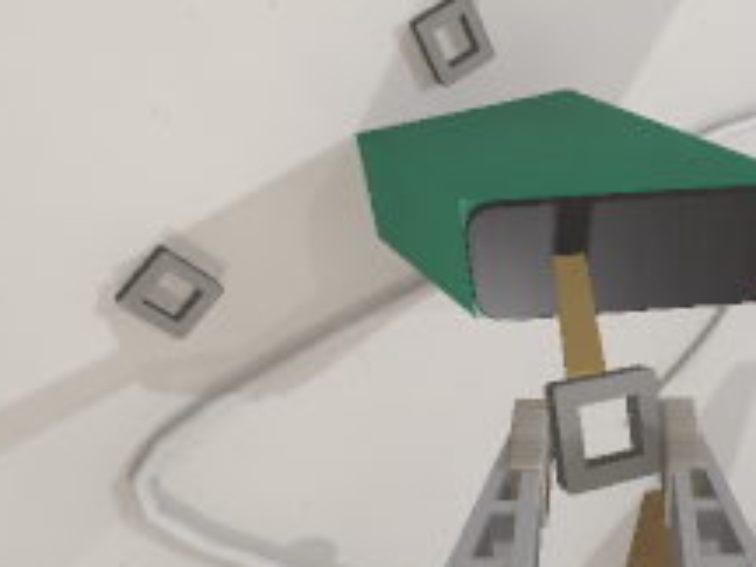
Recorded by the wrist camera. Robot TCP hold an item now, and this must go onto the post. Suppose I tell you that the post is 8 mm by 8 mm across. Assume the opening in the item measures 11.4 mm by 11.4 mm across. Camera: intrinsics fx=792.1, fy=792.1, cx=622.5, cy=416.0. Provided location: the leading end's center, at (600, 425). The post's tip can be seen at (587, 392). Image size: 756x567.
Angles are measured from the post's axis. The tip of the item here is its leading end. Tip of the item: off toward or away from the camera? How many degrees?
Away, 23°

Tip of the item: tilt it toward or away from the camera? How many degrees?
Toward, 23°

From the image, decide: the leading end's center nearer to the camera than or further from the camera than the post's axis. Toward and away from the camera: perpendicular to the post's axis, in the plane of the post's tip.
Nearer

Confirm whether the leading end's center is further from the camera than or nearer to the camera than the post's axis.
Nearer
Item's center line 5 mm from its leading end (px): (611, 430)
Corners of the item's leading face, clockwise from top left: (542, 383), (642, 363), (653, 464), (557, 488)
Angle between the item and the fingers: 35 deg
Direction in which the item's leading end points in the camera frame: [-0.42, -0.17, 0.89]
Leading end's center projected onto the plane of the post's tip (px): (592, 379)
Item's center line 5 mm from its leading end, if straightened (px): (603, 442)
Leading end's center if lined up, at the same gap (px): (594, 438)
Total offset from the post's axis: 3.2 mm
